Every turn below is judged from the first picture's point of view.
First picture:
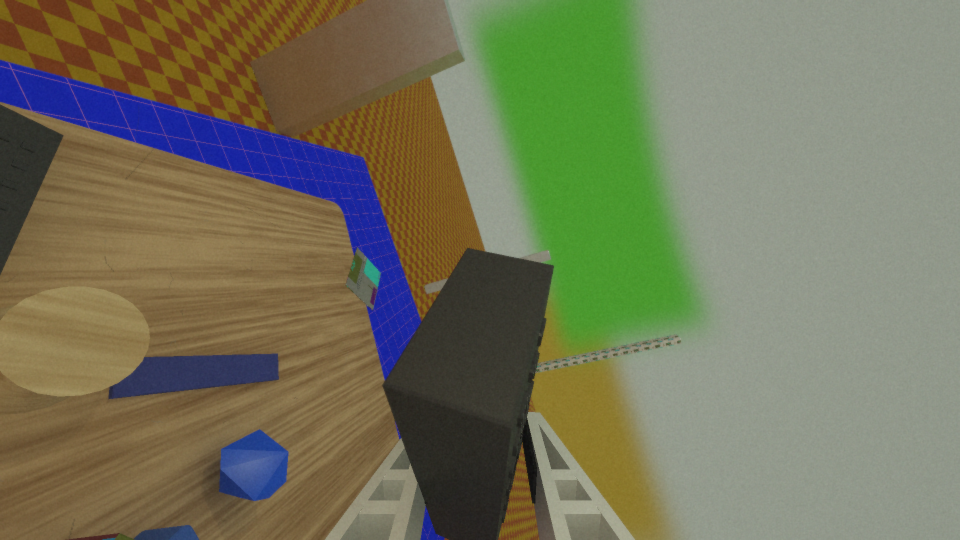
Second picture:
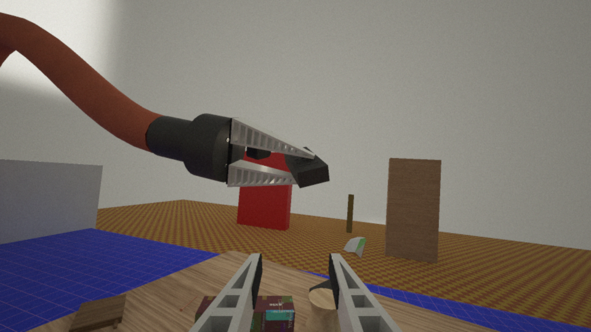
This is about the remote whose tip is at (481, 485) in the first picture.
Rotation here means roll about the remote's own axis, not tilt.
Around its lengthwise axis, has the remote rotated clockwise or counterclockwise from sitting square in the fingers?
Clockwise
